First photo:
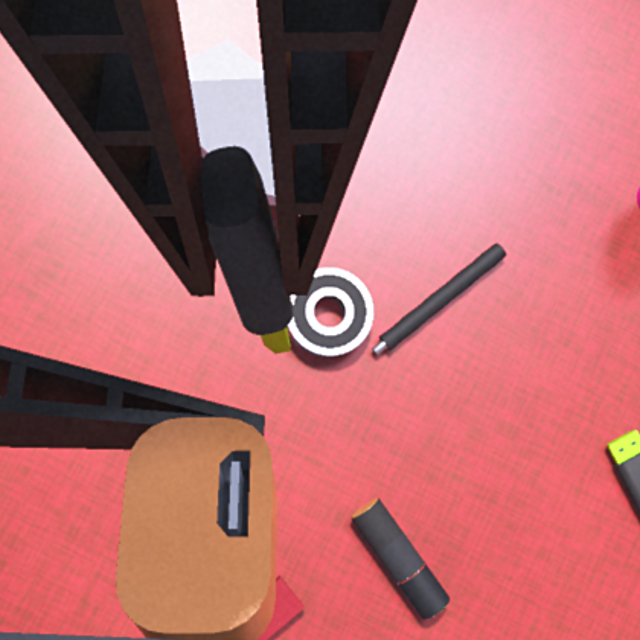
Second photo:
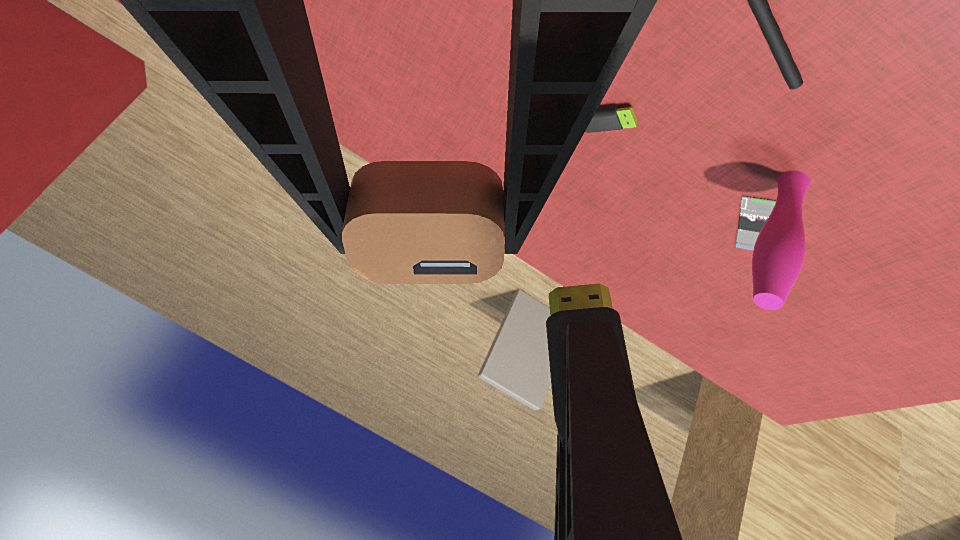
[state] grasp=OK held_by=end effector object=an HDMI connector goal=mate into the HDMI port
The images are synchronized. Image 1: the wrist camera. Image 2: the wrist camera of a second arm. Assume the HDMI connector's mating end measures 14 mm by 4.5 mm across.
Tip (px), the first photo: (273, 319)
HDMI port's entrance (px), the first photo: (233, 493)
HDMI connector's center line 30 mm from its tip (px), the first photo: (240, 221)
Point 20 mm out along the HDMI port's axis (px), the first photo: (221, 446)
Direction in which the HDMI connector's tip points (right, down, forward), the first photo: [0.12, 0.49, 0.86]
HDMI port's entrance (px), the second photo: (445, 267)
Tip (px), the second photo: (578, 291)
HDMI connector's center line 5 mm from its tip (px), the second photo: (580, 307)
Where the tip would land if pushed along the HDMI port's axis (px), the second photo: (577, 283)
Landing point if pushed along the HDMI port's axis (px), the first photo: (273, 325)
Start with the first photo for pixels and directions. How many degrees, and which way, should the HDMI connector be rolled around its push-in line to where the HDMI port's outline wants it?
8° clockwise.
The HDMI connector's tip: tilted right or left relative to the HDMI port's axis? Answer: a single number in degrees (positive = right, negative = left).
6
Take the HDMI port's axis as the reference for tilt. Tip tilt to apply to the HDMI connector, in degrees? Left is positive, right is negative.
+6°
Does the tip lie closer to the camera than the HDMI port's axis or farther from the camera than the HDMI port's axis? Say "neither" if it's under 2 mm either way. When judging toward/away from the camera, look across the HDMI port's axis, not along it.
Farther
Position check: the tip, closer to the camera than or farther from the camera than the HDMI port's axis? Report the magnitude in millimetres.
Farther, 29.3 mm
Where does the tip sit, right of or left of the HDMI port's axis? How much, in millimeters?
Right, 11.2 mm
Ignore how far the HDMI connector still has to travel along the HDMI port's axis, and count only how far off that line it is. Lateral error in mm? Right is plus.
11.2 mm
